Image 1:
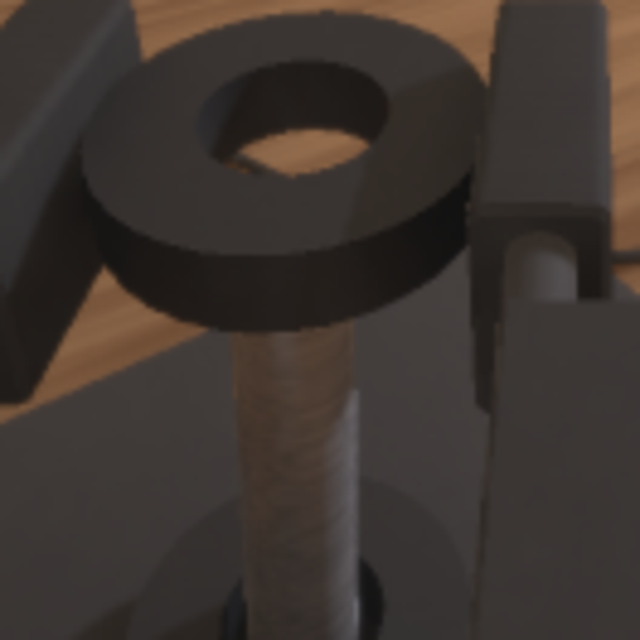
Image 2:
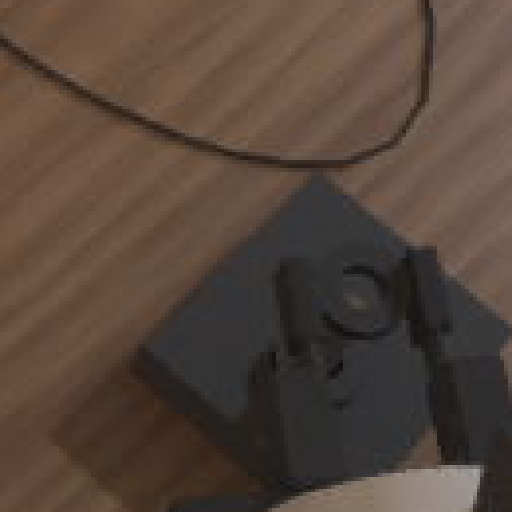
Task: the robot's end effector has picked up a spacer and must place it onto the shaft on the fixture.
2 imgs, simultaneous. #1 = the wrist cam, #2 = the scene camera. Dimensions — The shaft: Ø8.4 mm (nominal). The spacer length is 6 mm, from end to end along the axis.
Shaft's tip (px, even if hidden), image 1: (289, 223)
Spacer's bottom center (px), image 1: (300, 187)
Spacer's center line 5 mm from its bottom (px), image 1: (295, 128)
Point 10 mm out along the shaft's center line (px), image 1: (284, 94)
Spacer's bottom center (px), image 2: (356, 294)
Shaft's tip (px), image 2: (356, 305)
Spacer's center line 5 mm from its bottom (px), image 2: (361, 288)
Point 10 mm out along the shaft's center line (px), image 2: (367, 289)
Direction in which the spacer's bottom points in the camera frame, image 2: [-0.06, 0.45, 0.89]
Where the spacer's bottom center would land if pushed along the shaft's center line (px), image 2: (355, 296)
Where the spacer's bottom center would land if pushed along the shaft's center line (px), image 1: (300, 200)
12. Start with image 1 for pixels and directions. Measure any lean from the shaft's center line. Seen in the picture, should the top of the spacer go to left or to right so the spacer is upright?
right
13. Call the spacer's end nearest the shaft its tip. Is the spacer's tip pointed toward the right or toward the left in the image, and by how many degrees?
Toward the right, 2°
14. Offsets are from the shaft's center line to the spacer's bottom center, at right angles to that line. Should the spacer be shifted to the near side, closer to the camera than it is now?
Yes
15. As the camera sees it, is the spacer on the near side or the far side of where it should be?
the far side
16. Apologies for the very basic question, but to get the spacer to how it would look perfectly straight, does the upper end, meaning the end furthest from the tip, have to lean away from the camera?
Yes
